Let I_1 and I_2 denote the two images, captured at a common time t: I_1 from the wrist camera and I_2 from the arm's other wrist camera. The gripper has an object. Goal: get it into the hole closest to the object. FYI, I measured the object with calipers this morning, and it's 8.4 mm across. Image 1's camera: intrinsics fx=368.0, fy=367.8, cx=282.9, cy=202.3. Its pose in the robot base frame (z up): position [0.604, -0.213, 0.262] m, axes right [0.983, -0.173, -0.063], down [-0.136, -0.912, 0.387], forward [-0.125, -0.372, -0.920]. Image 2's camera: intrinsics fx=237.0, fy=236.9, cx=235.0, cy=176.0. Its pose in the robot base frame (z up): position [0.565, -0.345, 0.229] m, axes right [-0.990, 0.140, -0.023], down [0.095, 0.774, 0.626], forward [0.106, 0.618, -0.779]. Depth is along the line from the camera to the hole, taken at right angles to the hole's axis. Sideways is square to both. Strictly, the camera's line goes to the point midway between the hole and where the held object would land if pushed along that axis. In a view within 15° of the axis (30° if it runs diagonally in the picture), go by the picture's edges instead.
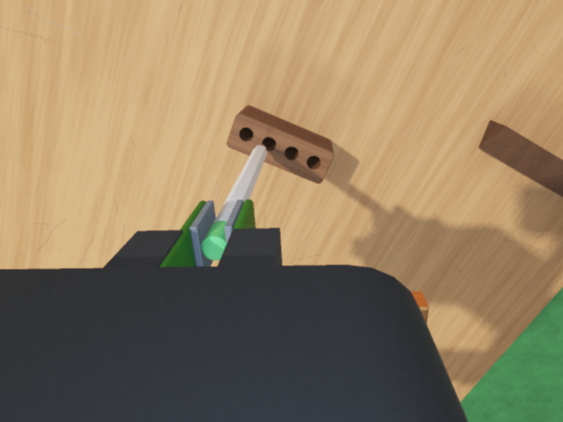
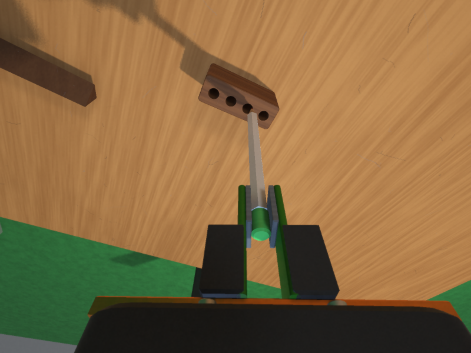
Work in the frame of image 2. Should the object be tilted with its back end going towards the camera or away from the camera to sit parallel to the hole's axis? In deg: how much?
0°
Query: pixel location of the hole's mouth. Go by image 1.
[269, 144]
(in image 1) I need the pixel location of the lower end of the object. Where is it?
[263, 144]
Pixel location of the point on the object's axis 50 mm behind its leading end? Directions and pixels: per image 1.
[252, 168]
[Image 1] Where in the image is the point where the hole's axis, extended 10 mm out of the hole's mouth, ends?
[267, 148]
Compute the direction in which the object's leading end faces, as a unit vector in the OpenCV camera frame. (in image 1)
[0.06, -0.39, 0.92]
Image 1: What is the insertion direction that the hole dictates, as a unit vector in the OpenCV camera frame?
[0.06, -0.39, 0.92]
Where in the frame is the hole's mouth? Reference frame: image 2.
[247, 108]
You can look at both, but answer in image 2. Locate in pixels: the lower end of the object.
[251, 108]
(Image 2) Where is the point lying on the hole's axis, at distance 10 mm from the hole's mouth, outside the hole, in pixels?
[247, 113]
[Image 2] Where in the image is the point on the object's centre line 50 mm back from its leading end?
[253, 137]
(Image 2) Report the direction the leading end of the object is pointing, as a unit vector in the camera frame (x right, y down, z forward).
[0.02, -0.63, 0.78]
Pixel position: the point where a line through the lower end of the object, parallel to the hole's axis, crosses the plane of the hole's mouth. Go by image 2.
[251, 108]
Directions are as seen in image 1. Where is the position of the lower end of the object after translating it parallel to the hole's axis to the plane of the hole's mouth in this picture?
[263, 144]
